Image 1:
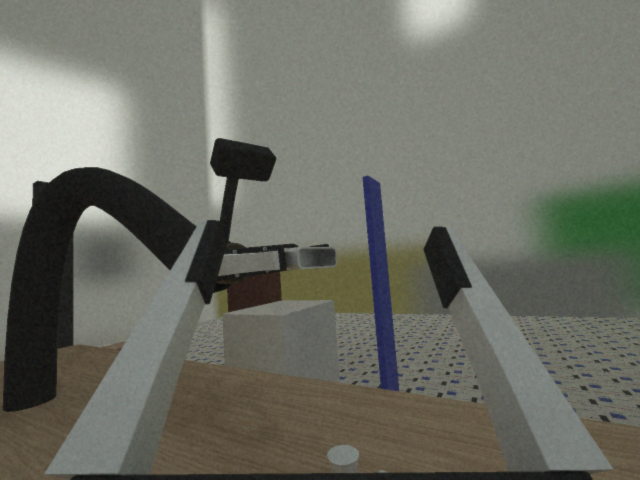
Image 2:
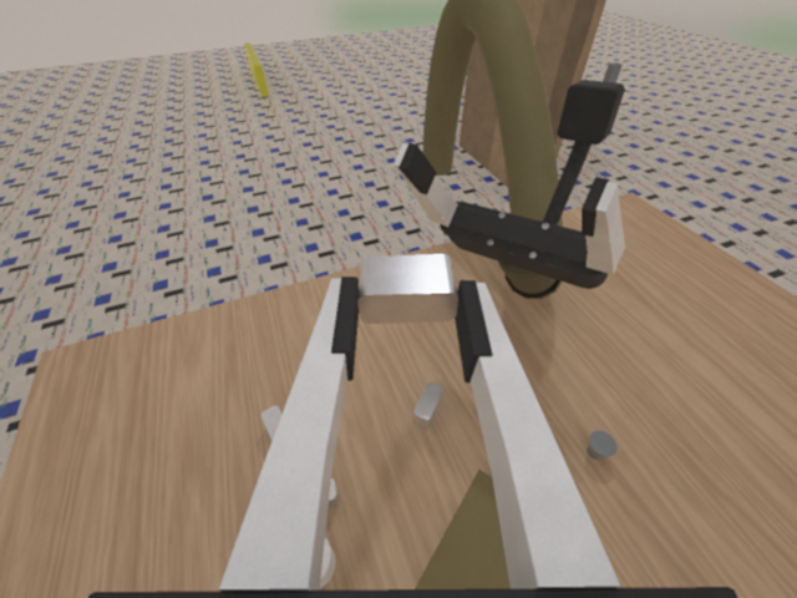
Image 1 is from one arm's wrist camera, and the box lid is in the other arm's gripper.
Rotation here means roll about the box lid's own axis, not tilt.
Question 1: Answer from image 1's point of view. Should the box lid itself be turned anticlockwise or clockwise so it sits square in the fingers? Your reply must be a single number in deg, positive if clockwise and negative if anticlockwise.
-5
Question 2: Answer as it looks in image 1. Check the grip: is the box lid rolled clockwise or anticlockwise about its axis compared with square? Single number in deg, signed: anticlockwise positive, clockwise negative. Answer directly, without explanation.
-5
